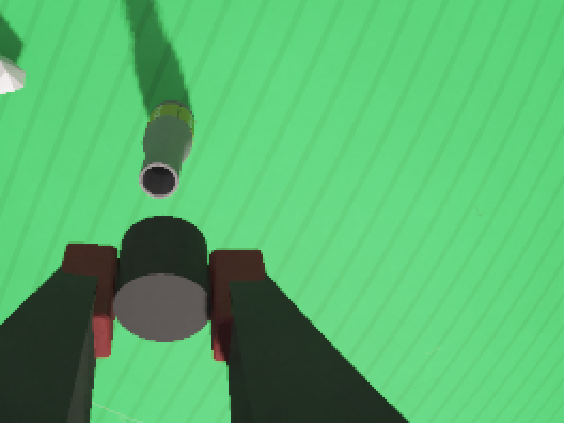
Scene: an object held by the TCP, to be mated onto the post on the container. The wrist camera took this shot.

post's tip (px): (158, 181)
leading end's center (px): (164, 248)
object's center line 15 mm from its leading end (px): (162, 301)
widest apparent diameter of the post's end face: 41 px
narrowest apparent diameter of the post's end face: 36 px
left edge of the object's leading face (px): (121, 242)
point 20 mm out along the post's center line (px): (150, 217)
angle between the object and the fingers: 0.0 degrees
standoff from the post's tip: 43 mm

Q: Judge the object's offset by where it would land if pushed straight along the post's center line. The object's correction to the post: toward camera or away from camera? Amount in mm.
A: Away from camera, 7 mm.

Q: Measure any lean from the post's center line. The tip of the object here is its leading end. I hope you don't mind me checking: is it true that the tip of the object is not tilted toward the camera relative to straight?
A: No

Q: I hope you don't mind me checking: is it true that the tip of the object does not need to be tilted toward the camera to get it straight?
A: Yes

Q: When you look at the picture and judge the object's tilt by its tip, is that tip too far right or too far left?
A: The tip is too far left.

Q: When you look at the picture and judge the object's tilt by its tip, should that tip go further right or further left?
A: The tip should go further right.
